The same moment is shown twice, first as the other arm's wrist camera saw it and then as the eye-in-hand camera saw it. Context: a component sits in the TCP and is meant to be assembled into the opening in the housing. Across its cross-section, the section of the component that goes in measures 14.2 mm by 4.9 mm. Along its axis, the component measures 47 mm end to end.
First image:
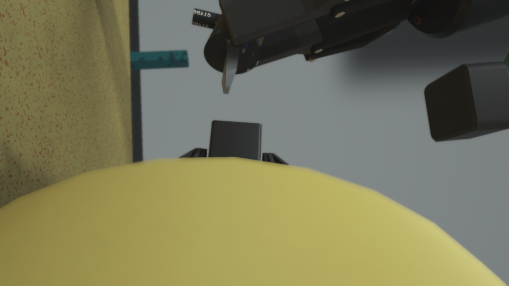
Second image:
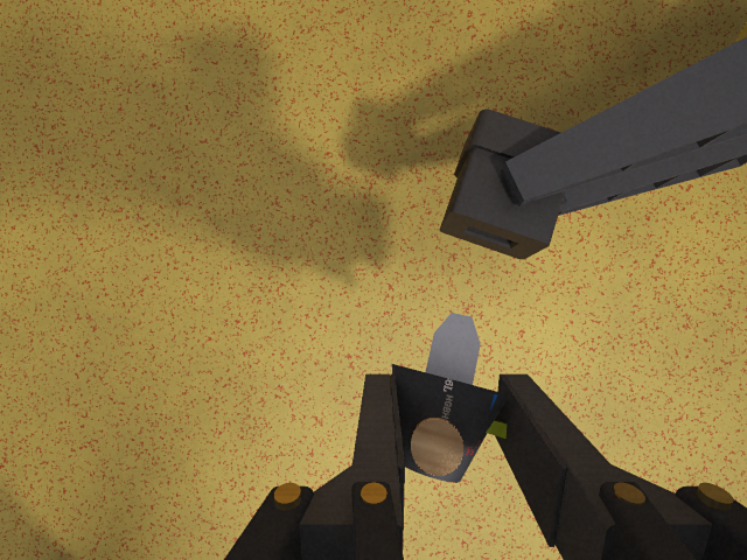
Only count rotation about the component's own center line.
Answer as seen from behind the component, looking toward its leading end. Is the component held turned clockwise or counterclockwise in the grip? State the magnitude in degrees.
8 deg counterclockwise

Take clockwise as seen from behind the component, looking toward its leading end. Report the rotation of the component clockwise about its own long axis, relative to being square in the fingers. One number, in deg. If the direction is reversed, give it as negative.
-8

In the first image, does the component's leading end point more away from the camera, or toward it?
Toward
